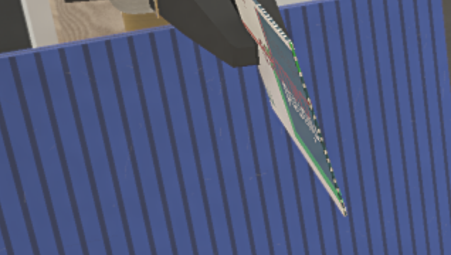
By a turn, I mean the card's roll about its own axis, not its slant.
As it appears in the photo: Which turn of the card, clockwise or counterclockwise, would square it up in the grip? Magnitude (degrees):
Clockwise, 12°
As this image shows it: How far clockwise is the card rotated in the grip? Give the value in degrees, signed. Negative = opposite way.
-12
